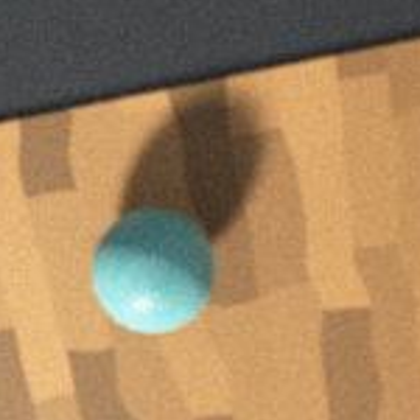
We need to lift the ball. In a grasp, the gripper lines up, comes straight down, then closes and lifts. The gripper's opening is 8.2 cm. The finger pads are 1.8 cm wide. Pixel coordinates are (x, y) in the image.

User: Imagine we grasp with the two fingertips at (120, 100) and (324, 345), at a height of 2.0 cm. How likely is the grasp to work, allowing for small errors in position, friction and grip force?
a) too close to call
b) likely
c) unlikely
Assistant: c
